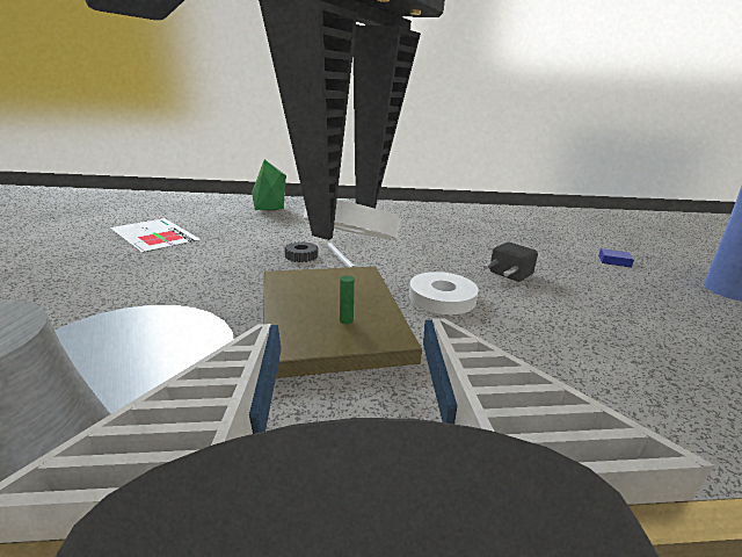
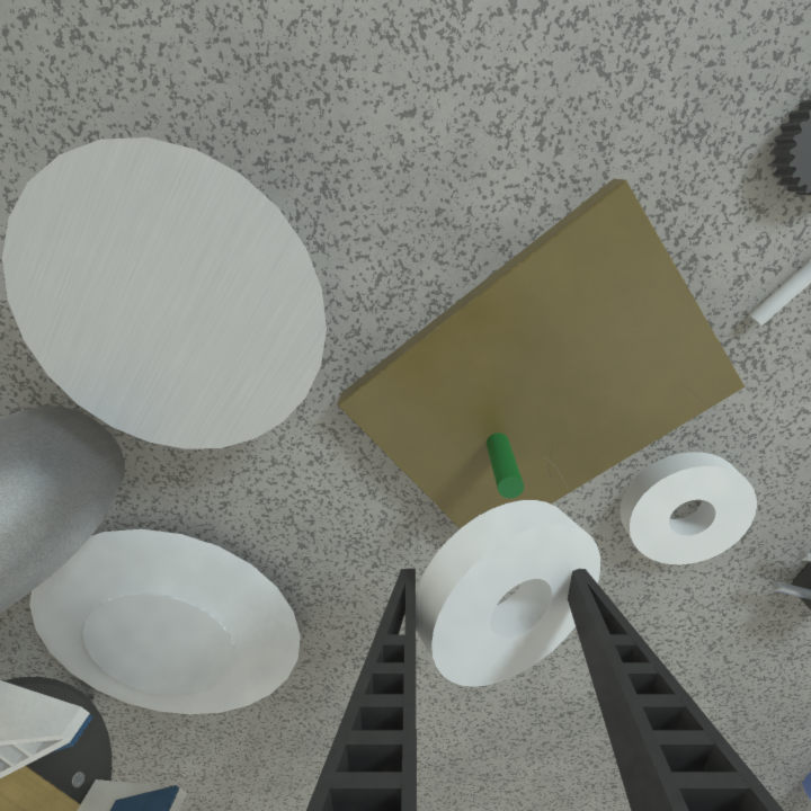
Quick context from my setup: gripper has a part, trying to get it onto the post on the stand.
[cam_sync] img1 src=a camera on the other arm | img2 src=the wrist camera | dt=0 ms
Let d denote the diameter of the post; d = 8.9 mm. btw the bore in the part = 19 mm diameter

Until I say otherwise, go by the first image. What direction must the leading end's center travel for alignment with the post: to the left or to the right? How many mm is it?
left, 1 mm
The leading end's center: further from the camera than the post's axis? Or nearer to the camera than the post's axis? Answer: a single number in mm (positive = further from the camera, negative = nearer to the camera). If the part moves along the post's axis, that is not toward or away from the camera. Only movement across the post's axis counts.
-11
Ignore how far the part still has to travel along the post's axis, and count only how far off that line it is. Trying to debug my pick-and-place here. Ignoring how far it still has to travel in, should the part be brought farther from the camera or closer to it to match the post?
Farther
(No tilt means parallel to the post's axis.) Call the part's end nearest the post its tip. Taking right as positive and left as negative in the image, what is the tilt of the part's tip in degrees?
-11°
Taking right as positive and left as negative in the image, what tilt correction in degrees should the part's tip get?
11°
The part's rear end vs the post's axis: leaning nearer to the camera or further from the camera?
further
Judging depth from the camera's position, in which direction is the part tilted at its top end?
Away from the camera's position
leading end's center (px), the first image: [350, 229]
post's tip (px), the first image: [347, 278]
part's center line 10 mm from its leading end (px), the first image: [354, 211]
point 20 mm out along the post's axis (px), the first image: [348, 247]
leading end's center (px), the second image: [498, 580]
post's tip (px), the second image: [510, 487]
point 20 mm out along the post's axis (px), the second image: [522, 527]
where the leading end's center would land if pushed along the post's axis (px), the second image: [482, 502]
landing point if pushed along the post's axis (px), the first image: [348, 286]
